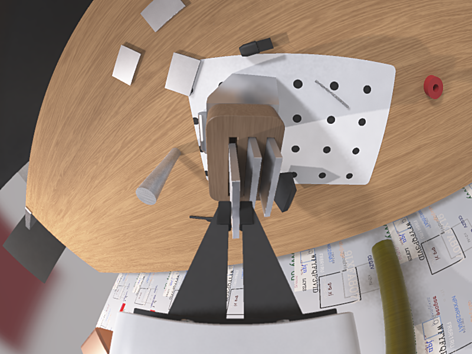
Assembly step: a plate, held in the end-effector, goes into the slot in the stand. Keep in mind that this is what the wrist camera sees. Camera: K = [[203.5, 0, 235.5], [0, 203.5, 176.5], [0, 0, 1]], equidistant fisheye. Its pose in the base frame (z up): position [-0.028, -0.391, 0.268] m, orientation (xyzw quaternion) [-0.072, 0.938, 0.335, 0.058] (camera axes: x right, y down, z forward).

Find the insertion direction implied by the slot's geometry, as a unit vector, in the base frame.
[0.22, 0.01, -0.97]
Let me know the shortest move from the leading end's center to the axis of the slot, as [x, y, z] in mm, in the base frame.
[0.4, -3.9, 0.0]
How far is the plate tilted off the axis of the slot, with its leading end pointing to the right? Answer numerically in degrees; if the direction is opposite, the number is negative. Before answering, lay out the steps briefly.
Leading end at (232, 174)
30 mm back along its center line: (234, 203)
If it were straight, that would be at (234, 203)
The difference has a component of 0.0 px to the left
At about 1.53 px/mm, that's 0.0 / 1.53 = 0.0 mm
Its tail end leans asin(0.0 / 30) = 0° that way
Final answer: 0
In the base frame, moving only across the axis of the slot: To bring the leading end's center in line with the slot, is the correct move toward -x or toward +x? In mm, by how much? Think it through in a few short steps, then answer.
Move to the right ≈ 0.2 mm, along [-0.96, -0.15, -0.22]
Move away from the viewer ≈ -3.9 mm, along [-0.15, 0.99, -0.02]
x: 0.2 × -0.96 + -3.9 × -0.15 = 0.4 mm
Final answer: +x, 0.4 mm
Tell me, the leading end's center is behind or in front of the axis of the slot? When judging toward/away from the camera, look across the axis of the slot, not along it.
Behind
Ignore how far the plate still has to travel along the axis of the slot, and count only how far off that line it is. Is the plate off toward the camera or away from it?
away
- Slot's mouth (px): (232, 170)
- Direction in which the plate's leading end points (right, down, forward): [-0.07, -0.63, 0.77]
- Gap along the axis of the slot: 0.2 mm
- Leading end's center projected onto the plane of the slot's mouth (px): (232, 174)
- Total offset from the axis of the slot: 3.9 mm
